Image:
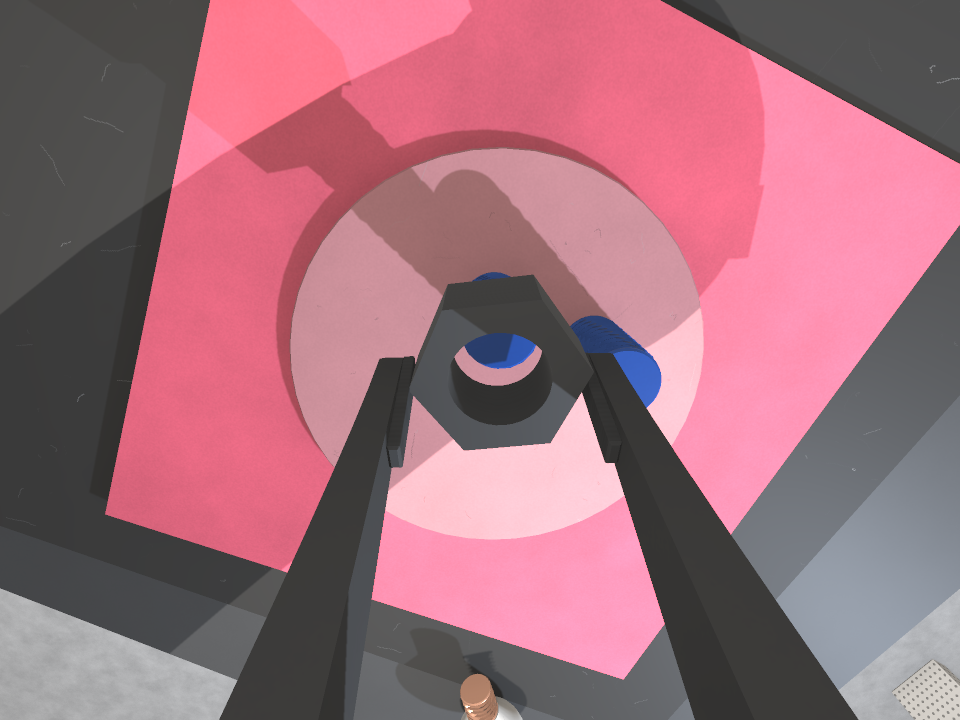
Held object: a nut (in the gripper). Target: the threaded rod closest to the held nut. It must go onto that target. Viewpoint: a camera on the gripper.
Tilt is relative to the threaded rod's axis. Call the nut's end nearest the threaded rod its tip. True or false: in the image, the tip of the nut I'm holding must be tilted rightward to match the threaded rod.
False

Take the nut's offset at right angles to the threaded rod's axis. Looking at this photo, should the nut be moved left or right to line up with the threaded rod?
It should be moved right.

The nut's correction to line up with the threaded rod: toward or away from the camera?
Toward

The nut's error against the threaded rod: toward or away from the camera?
Away

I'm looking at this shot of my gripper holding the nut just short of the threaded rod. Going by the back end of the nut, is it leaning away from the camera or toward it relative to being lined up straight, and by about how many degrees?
Away from the camera, 6°
